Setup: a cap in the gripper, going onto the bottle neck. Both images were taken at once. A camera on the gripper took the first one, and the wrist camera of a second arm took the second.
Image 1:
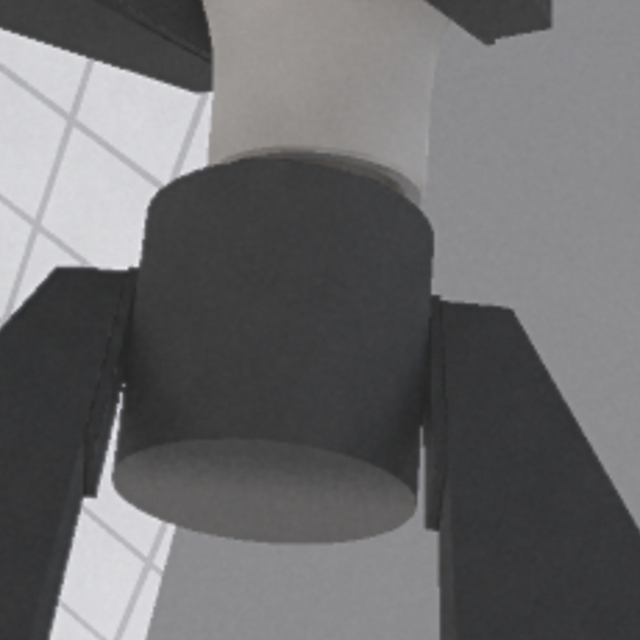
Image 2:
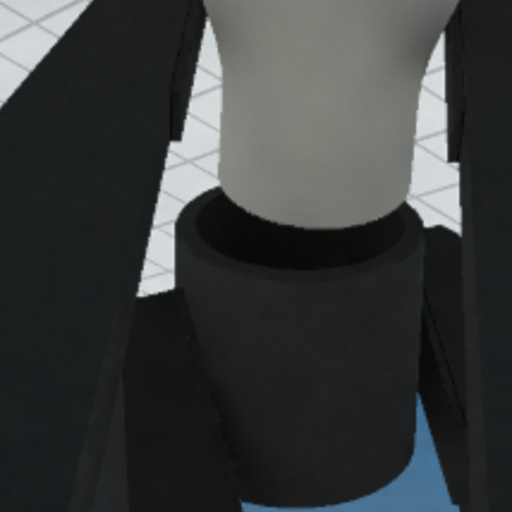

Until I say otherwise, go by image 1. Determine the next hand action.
Tilt the cap's tail end 7° to the far side, pivoting on its leading end. Shift the cap 2 mm right and 1 mm to the far side. Then slide it straight on.
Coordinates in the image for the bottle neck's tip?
(314, 192)
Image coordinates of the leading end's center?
(290, 228)
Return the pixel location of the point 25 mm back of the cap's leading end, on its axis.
(264, 491)
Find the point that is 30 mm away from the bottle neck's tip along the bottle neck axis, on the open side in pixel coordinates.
(292, 516)
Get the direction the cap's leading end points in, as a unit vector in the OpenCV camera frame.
[0.08, -0.91, 0.42]
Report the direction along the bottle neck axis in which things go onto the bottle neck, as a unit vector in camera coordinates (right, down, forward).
[0.07, -0.95, 0.31]
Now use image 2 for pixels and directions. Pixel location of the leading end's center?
(300, 222)
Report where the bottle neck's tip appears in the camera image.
(314, 179)
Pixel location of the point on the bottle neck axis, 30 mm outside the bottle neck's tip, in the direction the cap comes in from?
(297, 416)
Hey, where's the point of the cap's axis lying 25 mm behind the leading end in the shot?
(294, 435)
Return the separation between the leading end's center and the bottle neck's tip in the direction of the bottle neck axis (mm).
4 mm
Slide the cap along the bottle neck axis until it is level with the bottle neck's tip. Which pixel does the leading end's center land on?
(302, 188)
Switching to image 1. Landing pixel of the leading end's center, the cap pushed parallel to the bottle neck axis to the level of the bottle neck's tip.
(293, 186)
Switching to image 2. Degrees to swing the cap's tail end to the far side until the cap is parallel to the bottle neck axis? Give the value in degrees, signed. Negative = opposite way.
6
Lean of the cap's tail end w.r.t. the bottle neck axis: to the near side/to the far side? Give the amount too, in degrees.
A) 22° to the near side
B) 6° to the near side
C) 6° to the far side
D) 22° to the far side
B
